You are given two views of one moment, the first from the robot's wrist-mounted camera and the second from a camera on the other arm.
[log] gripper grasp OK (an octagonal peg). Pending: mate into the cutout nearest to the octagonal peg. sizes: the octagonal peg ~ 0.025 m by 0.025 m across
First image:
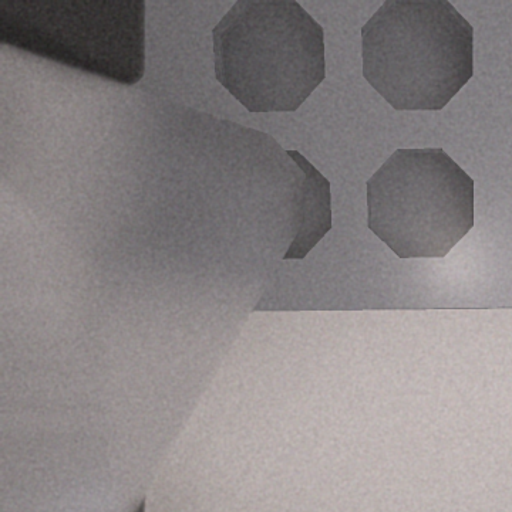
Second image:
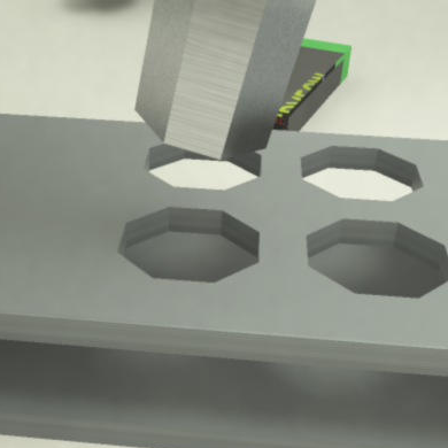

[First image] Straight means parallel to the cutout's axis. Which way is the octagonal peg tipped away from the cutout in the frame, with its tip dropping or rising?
rising
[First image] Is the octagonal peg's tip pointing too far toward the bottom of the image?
No
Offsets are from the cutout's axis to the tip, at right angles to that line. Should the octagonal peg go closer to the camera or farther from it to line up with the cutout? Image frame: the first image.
Farther
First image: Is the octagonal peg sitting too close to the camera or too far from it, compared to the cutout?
Too close
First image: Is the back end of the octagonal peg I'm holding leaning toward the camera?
Yes.
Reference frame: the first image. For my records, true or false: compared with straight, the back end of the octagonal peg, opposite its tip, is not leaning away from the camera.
True
